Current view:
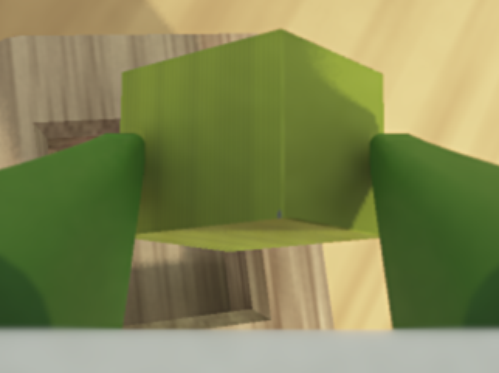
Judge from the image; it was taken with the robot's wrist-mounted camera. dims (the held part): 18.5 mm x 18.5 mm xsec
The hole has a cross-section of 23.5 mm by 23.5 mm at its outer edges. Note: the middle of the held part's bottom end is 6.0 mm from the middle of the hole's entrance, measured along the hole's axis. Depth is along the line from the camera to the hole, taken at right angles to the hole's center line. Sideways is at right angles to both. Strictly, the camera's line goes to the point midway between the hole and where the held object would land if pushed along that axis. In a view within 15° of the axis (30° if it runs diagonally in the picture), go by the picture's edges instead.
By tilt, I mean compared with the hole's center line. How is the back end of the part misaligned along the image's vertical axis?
Tilted down
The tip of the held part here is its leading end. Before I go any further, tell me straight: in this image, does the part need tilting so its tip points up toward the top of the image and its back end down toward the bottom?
No
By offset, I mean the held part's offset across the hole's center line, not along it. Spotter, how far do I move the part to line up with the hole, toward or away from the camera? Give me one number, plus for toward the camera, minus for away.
+4.0 mm
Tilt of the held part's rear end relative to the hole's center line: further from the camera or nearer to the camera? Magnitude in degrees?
further, 25°
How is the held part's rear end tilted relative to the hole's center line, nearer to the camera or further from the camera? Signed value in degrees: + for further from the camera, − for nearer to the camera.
25
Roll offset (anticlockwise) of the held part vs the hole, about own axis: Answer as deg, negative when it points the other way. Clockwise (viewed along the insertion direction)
-8
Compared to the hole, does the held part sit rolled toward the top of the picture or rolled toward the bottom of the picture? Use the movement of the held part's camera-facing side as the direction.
up
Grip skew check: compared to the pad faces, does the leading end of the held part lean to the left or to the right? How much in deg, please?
left, 51°
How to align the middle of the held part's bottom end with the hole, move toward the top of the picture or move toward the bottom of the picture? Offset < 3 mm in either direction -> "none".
down
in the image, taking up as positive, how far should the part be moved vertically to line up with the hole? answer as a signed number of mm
-4.6 mm
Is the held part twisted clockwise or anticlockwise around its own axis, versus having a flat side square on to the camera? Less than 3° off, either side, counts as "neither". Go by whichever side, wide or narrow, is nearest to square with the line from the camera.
clockwise
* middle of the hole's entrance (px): [155, 224]
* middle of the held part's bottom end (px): [177, 166]
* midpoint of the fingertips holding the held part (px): [257, 150]
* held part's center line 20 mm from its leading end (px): [315, 142]
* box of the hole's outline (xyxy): [49, 126, 257, 333]
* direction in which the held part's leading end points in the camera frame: [-0.78, 0.11, 0.62]
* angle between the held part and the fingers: 60°
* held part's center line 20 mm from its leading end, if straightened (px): [234, 127]
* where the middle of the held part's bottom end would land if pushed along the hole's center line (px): [163, 175]
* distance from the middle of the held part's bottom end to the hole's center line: 6.1 mm
